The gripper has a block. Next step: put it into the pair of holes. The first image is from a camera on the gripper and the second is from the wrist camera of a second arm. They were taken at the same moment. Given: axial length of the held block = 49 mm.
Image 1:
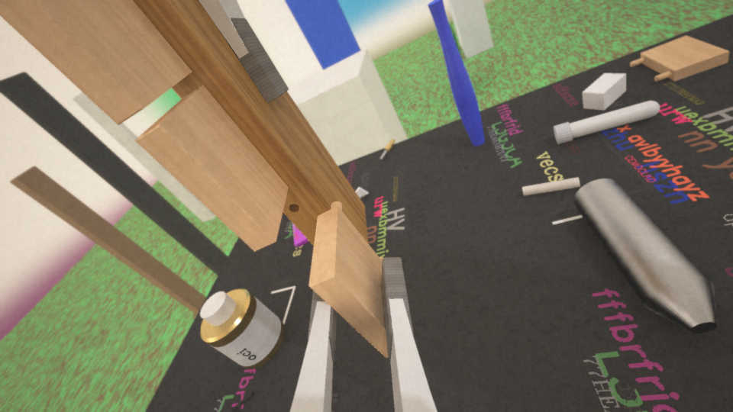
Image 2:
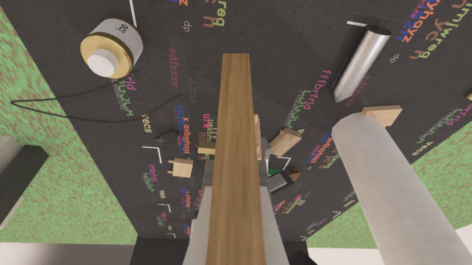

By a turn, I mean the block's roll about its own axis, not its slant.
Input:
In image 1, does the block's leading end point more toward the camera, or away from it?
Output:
Away
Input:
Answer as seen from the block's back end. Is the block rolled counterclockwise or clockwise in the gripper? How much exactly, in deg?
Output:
30 degrees counterclockwise
